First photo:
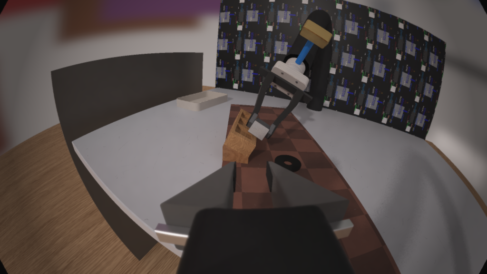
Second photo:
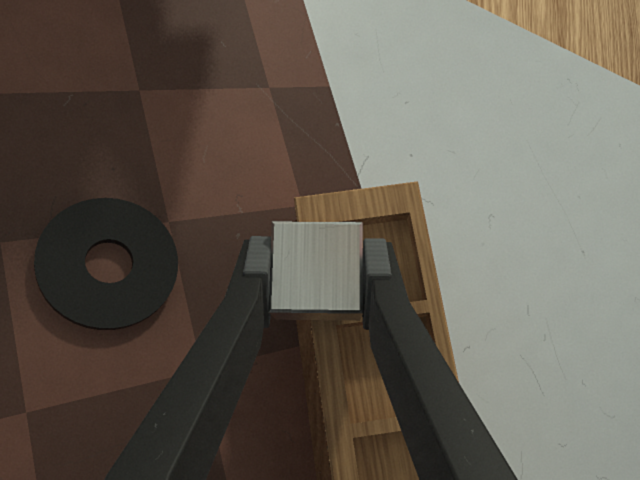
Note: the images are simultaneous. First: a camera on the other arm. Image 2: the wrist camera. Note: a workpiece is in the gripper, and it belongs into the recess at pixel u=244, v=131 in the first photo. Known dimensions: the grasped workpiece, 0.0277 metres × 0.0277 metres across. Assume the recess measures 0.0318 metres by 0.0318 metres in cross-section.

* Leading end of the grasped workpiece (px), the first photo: x=255, y=133
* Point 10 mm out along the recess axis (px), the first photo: x=247, y=126
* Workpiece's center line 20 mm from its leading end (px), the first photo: x=262, y=124
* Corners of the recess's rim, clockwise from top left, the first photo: x=237, y=123, x=253, y=132, x=251, y=140, x=234, y=130
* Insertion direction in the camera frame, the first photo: [-0.47, 0.77, 0.44]
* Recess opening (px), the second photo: x=373, y=261
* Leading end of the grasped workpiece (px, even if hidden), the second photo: x=319, y=278
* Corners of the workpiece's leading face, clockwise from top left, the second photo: x=281, y=241, x=357, y=241, x=357, y=318, x=279, y=317
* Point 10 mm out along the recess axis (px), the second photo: x=375, y=253
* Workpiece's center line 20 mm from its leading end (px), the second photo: x=316, y=268
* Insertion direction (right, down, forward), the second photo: [0.00, 0.30, 0.95]
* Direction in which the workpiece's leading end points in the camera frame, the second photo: [0.04, 0.23, 0.97]
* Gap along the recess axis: 4.3 mm
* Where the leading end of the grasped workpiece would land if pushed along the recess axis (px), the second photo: x=319, y=281
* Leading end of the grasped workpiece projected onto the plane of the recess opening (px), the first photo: x=254, y=135
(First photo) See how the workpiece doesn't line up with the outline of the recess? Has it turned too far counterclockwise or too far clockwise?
clockwise
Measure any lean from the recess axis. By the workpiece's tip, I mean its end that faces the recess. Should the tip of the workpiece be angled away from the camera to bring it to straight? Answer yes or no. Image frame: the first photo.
yes
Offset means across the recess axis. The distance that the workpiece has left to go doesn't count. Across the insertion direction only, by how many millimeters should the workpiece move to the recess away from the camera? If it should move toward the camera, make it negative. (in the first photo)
-7.6 mm
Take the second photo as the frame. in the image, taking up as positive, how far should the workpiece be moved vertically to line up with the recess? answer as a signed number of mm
+7.3 mm
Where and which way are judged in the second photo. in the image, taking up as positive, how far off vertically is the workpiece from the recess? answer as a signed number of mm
-7.3 mm
